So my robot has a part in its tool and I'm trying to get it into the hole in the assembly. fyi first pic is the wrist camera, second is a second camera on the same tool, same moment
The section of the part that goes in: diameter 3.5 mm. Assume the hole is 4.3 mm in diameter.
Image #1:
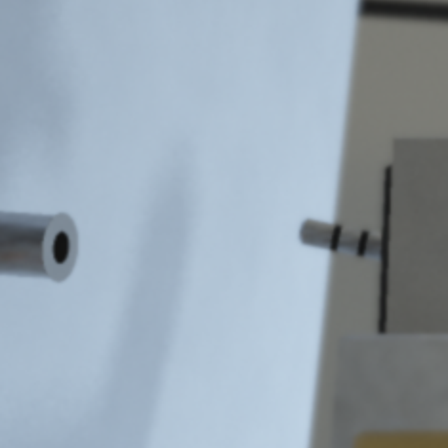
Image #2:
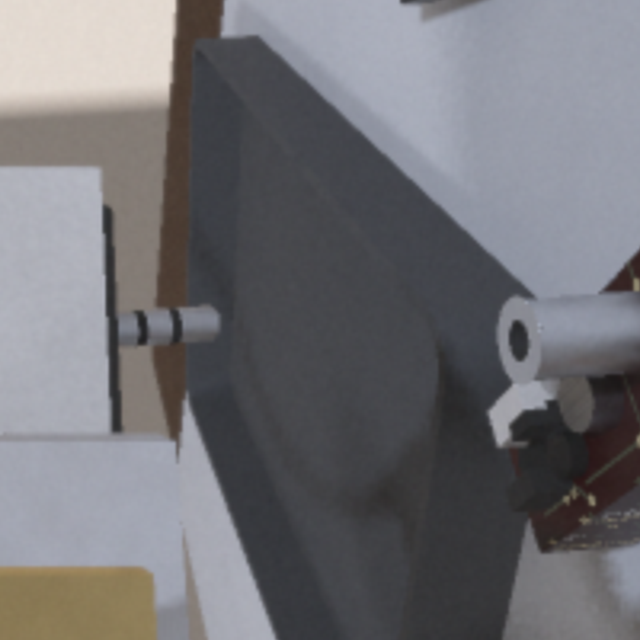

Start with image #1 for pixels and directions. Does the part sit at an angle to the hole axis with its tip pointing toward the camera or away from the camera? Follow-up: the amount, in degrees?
Toward, 5°
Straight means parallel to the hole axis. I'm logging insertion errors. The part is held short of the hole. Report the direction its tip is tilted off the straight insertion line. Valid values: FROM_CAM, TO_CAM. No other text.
TO_CAM
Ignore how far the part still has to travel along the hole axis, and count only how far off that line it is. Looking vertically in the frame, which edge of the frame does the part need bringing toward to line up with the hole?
The bottom edge
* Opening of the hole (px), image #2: [519, 340]
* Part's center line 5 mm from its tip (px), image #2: [168, 326]
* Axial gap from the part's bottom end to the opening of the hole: 3.0 cm
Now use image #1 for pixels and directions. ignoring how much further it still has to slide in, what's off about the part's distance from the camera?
it's too far
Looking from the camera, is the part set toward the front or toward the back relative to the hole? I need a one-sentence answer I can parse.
It is set toward the back.
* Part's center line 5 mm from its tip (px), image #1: [339, 238]
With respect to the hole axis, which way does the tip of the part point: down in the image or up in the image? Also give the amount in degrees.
Up, 8°
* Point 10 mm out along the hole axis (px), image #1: [138, 253]
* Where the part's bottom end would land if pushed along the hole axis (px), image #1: [71, 213]
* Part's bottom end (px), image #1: [300, 230]
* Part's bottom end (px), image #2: [216, 322]
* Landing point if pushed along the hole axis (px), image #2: [503, 300]
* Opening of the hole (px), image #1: [60, 247]
